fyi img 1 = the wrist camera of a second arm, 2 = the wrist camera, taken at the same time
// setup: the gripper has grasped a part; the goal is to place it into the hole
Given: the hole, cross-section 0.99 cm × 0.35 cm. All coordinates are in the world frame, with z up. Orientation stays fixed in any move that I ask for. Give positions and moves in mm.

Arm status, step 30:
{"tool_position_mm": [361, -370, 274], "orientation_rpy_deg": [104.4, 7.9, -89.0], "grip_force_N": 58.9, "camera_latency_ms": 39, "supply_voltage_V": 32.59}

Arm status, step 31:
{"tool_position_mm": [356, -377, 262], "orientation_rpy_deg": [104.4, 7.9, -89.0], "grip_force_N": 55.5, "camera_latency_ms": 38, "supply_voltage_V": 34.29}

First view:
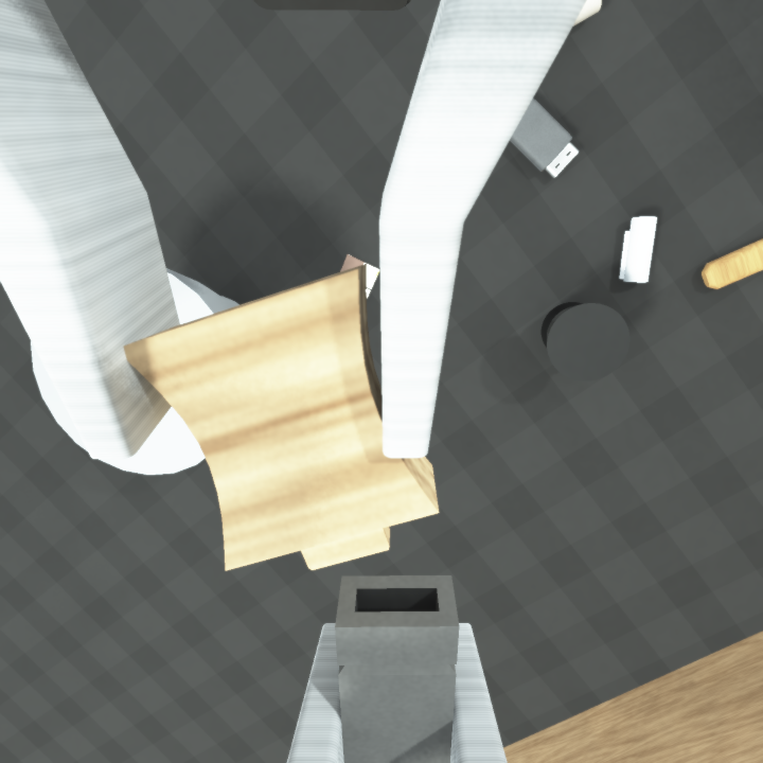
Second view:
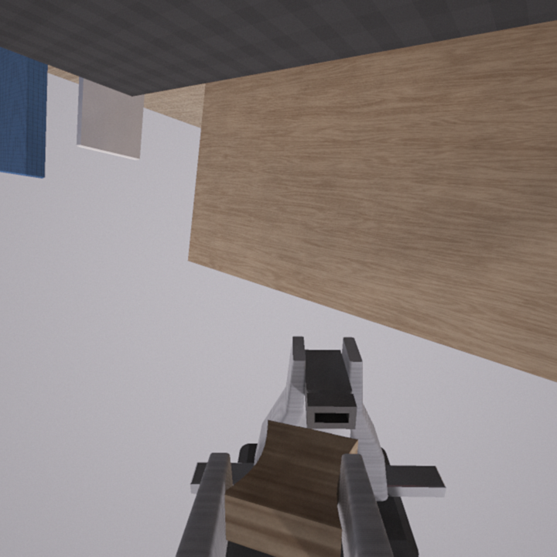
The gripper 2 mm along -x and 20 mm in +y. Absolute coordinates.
[354, -357, 262]
